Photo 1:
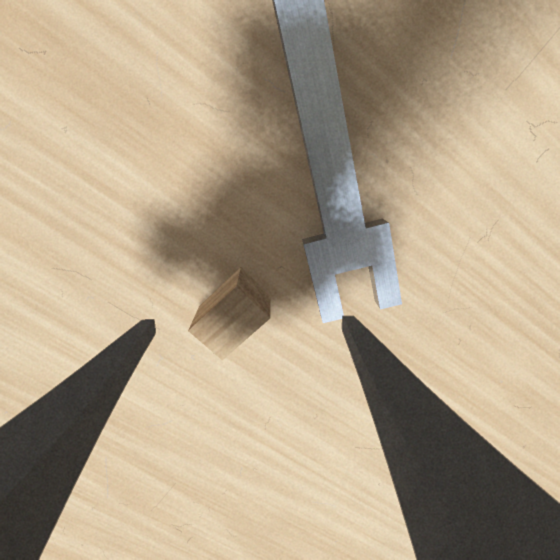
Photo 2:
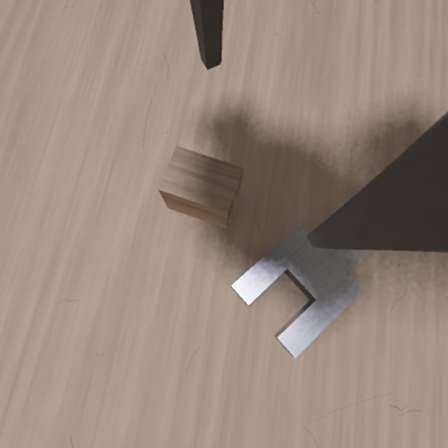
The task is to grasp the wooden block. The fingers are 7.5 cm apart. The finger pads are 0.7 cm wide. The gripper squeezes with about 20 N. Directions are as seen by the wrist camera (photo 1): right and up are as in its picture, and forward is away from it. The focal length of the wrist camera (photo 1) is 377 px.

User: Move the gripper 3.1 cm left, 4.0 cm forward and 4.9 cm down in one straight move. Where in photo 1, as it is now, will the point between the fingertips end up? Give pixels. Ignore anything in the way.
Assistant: (194, 411)

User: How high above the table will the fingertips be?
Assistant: 5.0 cm

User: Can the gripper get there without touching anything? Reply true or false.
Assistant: true
